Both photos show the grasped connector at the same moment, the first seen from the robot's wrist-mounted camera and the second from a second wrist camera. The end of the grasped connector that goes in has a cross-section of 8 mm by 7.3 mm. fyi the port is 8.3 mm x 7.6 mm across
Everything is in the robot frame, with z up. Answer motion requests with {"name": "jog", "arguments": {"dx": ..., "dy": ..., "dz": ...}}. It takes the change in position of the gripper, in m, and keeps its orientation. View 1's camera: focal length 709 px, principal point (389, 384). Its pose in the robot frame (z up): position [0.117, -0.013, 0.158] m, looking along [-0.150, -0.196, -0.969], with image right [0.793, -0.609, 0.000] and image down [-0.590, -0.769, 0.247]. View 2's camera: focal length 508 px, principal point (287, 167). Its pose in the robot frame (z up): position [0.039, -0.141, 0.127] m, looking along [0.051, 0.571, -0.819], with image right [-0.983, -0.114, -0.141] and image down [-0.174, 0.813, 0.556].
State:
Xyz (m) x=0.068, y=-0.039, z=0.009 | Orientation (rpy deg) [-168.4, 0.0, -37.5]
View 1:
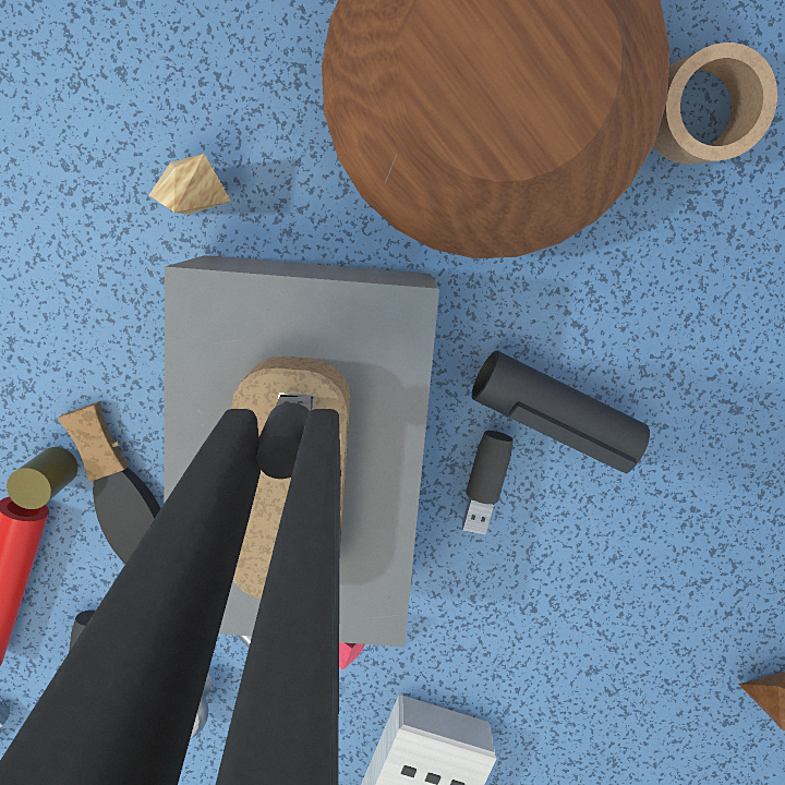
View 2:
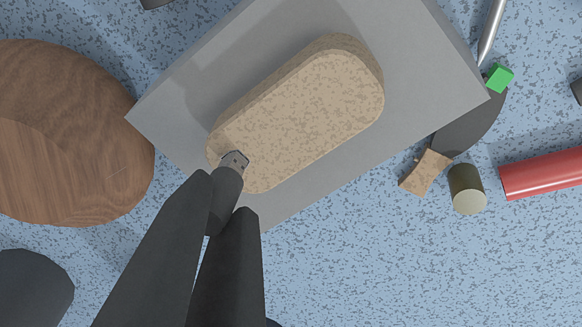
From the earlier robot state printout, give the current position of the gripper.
x=0.068, y=-0.039, z=0.009
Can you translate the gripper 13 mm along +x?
{"name": "jog", "arguments": {"dx": 0.013, "dy": 0.000, "dz": 0.000}}
